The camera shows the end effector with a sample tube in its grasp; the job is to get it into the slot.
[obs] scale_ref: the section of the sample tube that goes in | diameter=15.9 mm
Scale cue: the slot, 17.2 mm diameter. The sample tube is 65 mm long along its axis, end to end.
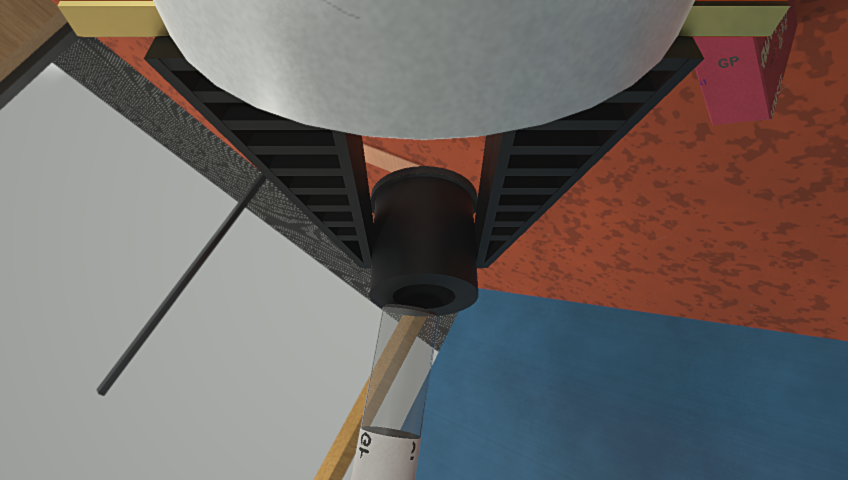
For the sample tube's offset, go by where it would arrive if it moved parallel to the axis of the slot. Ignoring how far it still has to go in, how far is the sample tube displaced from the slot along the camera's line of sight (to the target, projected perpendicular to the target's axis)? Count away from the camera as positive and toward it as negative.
+4 mm
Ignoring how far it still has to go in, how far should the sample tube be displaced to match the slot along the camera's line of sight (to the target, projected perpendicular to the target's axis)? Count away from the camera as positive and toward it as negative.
-4 mm
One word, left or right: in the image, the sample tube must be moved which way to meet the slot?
right
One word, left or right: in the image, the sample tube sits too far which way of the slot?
left
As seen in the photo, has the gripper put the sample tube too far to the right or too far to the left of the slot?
It has put it too far to the left.
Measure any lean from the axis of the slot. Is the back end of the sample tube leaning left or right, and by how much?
Left, 9°
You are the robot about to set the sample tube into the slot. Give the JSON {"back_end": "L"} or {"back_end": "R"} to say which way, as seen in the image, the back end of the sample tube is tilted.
{"back_end": "L"}
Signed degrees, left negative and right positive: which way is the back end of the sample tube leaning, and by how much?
-9°
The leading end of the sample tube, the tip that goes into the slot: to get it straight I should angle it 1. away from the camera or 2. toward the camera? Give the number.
1
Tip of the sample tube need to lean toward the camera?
No
